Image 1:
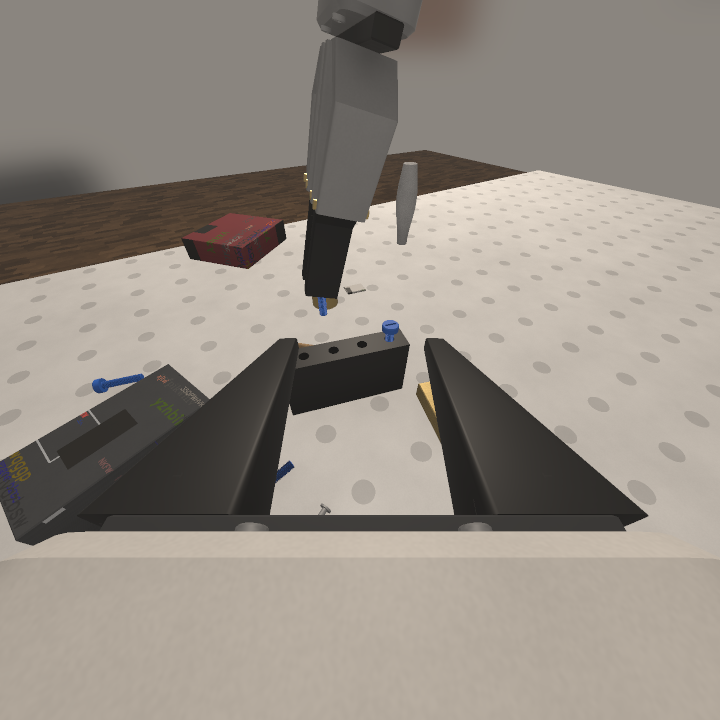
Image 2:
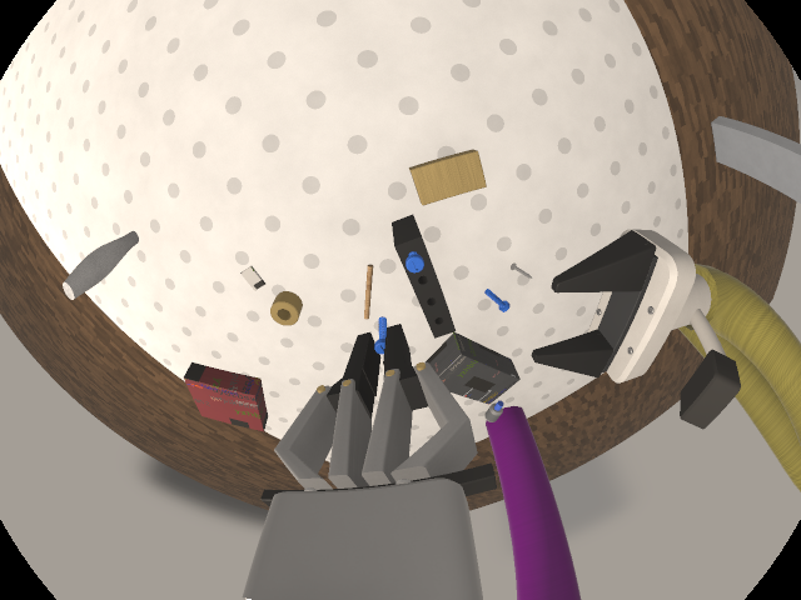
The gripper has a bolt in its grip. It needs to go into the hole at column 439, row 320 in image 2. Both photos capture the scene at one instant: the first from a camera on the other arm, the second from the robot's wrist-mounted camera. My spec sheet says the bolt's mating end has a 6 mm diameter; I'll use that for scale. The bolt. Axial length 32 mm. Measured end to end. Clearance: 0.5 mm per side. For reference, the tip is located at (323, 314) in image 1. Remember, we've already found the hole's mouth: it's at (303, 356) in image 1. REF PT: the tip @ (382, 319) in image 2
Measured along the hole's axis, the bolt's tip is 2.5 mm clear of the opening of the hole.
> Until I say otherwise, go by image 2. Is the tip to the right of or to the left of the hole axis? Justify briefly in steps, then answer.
Tip at (382, 319), hole at (439, 320)
Gap along the axis ≈ 2.5 mm
Pushed straight in, it lands at (382, 317)
Its miss has a component of 55.7 px to the left
Scale that way ≈ 1.31 px/mm
Offset = 55.7 / 1.31 = 42.5 mm
=> Left

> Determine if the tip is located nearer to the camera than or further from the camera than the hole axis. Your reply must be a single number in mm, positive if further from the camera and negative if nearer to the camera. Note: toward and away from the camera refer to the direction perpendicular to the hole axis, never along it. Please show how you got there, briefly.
Image 2: tip at (382, 319), hole at (439, 320)
Image 1: tip at (323, 314), hole at (303, 356)
Let g be the gap along the axis, d the offset away from image 2's camera, and s the offset to the right in image 2
s ≈ -42.6 mm
In image 2 it looks -12.3 mm out along the axis: 0.65 g + 0.75 d + 0.11 s = -12.3
In image 1 it looks 20.4 mm across the axis (right is positive): -0.98 d - 0.2 s = 20.4
Solving: g = 2.3 mm, d = -12.1 mm
=> -12.1

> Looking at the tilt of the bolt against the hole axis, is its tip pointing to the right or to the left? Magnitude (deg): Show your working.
Tip at (382, 319)
30 mm back along its center line: (383, 347)
If it were straight, that would be at (383, 347)
The difference has a component of 0.0 px to the right
At about 1.49 px/mm, that's 0.0 / 1.49 = 0.0 mm
Its rear end leans asin(0.0 / 30) = 0° that way
=> 0°
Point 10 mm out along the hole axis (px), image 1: (301, 345)
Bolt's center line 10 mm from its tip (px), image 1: (322, 302)
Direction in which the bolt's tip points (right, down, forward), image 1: [0.00, 0.70, 0.71]
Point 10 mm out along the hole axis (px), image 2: (441, 329)
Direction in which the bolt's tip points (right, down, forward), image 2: [-0.07, -0.57, 0.82]
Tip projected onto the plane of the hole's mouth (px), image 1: (323, 316)

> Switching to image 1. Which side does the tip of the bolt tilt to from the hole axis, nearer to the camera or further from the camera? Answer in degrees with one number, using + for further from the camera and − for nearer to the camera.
0
